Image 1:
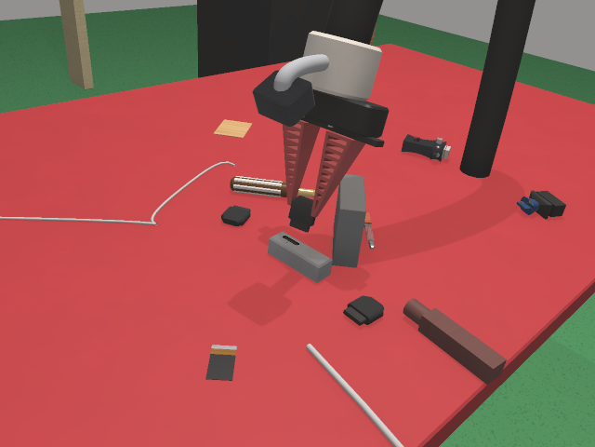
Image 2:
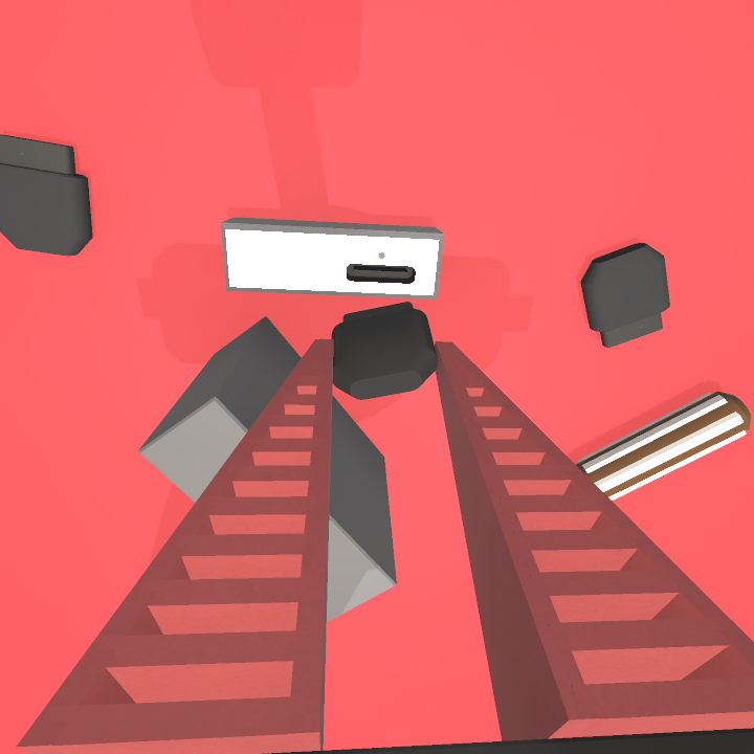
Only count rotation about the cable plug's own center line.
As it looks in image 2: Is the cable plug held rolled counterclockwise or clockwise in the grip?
counterclockwise

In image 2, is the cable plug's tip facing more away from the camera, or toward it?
away

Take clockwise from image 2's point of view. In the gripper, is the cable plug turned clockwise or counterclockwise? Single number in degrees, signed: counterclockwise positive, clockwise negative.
+15
